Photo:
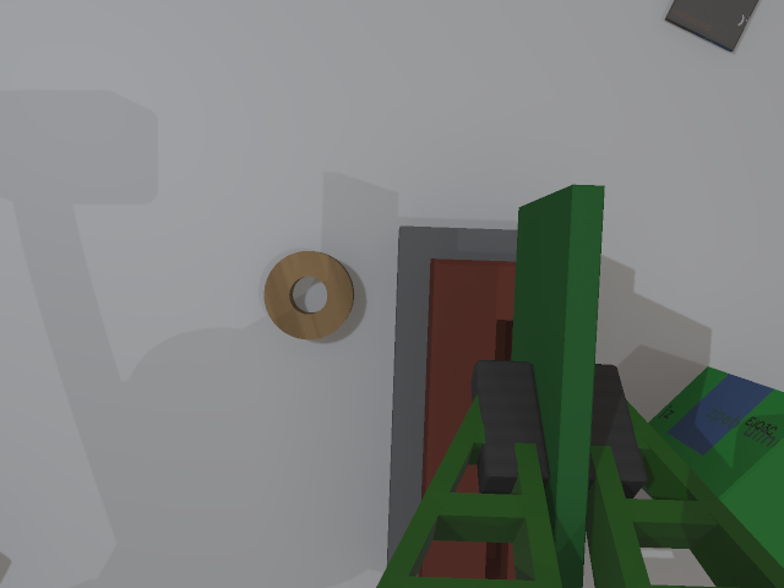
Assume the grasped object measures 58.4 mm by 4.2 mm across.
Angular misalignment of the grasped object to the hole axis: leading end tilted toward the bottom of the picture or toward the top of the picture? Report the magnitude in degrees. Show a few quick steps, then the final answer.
Leading end at (522, 360)
30 mm back along its center line: (566, 395)
If it were straight, that would be at (567, 395)
The difference has a component of 0.1 px toward the top of the picture
At about 6.93 px/mm, that's 0.1 / 6.93 = 0.0 mm
Its tail end leans asin(0.0 / 30) = 0° that way
So: 0°

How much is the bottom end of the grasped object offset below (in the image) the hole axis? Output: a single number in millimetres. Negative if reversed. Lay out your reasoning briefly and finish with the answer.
Leading end at (522, 360), hole at (501, 457)
Gap along the axis ≈ 11.5 mm
Pushed straight in, it lands at (510, 351)
Its miss has a component of 106.0 px toward the top of the picture
Scale that way ≈ 4.64 px/mm
Offset = 106.0 / 4.64 = 22.8 mm
So: -22.8

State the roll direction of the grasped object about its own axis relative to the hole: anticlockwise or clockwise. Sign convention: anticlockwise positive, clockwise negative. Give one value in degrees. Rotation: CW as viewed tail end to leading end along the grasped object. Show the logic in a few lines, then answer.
Across its leading end, its midline runs from (515, 508) to (529, 207)
Matched to the hole, that would run from (515, 508) to (529, 207)
So it's rolled about 0°
So: 0

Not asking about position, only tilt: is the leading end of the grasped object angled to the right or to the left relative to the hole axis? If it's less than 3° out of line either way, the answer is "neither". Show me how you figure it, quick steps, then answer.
Leading end at (522, 360)
30 mm back along its center line: (566, 395)
If it were straight, that would be at (567, 395)
The difference has a component of 1.5 px to the left
At about 7.02 px/mm, that's 1.5 / 7.02 = 0.2 mm
Its tail end leans asin(0.2 / 30) = 0° that way
So: neither

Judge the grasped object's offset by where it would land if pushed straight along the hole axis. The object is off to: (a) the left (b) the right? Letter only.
b

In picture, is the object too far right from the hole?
Yes
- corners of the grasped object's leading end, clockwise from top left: (518, 207), (540, 208), (525, 508), (504, 508)
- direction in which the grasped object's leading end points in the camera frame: [0.01, -0.06, 1.00]
